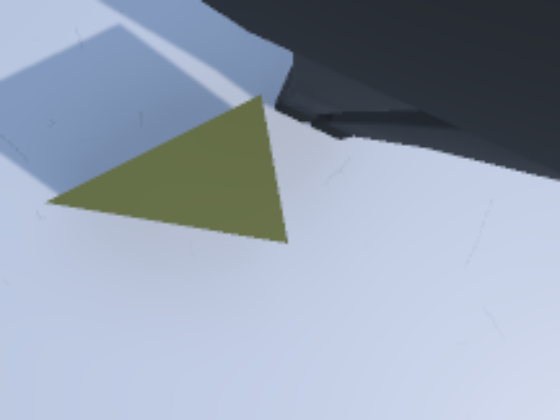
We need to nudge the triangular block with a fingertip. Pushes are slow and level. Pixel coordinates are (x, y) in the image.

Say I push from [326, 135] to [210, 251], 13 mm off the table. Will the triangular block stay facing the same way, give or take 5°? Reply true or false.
false
